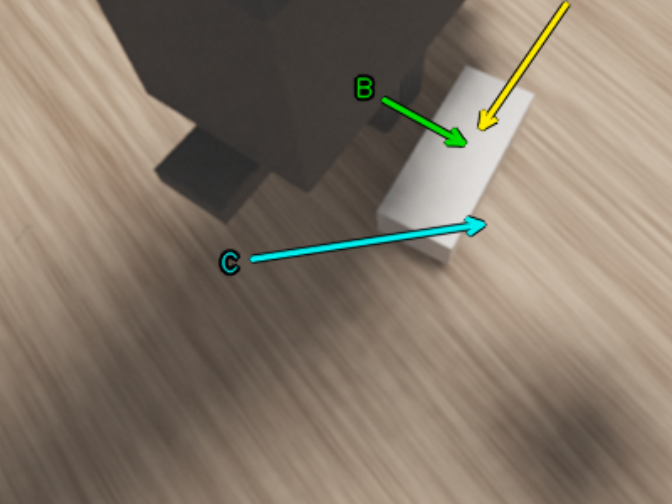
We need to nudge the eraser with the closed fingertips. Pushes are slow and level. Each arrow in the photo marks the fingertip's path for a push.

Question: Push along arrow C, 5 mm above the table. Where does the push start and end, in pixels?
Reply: From (252, 259) to (482, 224)

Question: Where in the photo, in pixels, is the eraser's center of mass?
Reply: (457, 160)

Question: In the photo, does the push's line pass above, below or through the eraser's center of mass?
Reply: Below it

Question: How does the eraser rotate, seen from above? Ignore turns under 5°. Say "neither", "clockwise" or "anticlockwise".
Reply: anticlockwise
